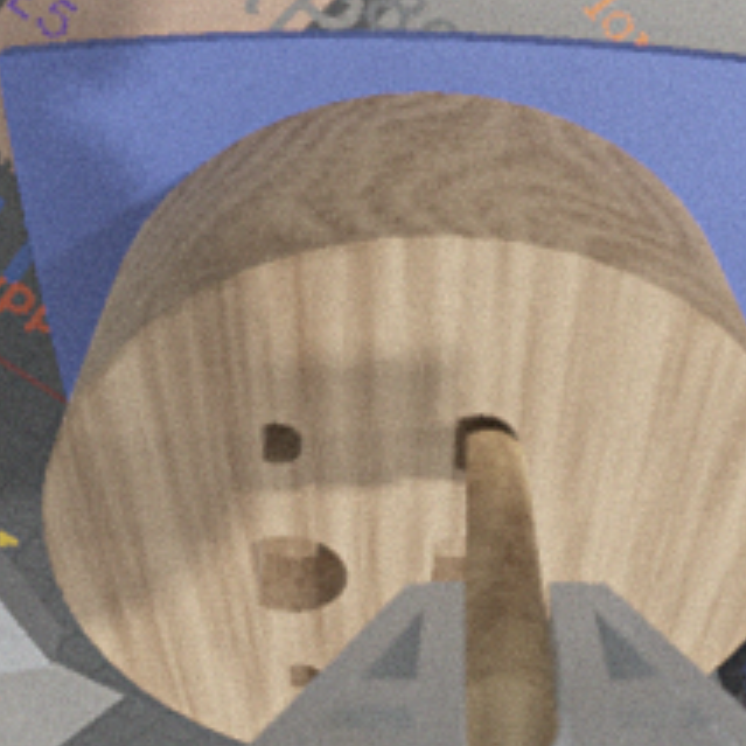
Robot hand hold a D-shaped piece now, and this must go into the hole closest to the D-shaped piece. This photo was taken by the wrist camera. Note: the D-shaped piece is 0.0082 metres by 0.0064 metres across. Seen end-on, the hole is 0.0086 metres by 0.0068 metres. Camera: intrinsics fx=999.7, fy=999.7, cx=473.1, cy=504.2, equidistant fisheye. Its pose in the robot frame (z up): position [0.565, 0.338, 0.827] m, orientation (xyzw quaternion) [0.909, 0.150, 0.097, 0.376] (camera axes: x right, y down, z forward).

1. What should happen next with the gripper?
Swing the D-shaped piece's tail end 21° away from the camera, pivoting on its leading end. Turn it 3° clockwise, as seen from its tail end. Move the D-shaped piece 1 mm left and 1 mm towards the camera. Then slide it straight in.
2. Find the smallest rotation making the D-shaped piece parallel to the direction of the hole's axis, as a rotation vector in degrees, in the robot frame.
[19, 11, 0]
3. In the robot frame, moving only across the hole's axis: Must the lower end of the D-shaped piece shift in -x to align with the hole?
Yes
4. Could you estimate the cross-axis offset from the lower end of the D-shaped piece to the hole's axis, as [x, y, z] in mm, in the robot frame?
[-1.2, 0.4, 0.0]
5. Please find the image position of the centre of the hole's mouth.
[478, 444]
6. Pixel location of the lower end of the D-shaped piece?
[489, 465]
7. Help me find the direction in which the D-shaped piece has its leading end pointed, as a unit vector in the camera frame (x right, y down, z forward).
[0.00, -0.42, 0.91]
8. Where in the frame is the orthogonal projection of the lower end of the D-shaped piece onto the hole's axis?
[479, 460]
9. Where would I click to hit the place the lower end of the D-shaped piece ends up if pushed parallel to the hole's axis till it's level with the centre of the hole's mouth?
[487, 449]
